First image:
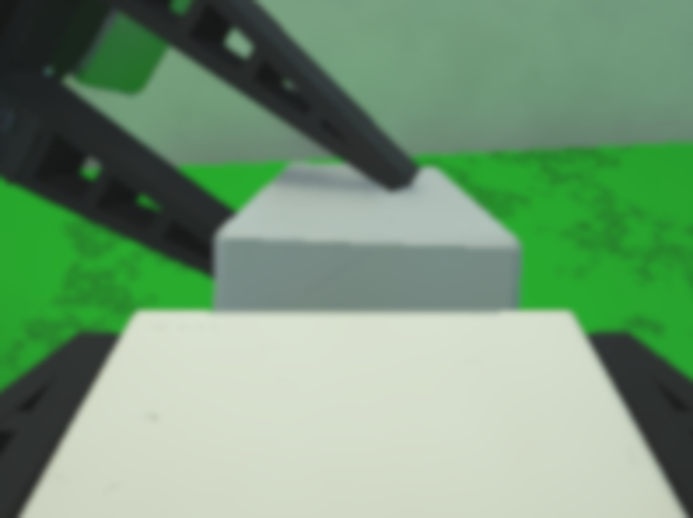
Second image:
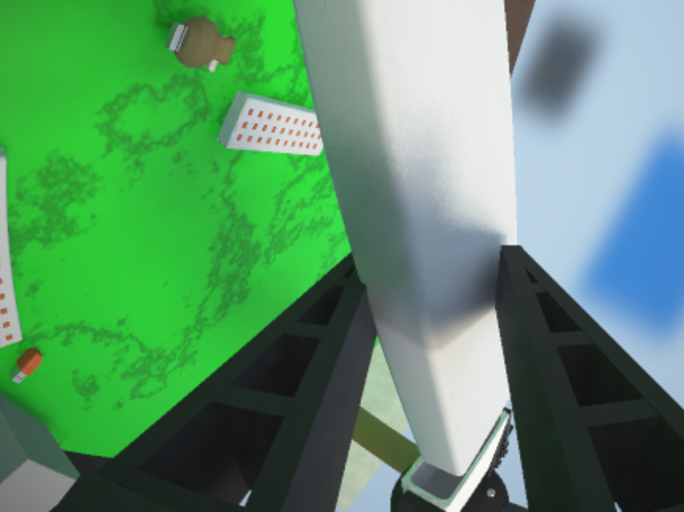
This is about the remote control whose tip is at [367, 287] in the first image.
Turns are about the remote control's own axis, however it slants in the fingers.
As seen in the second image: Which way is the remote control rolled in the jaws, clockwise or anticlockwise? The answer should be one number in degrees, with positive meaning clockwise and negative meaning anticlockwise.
29
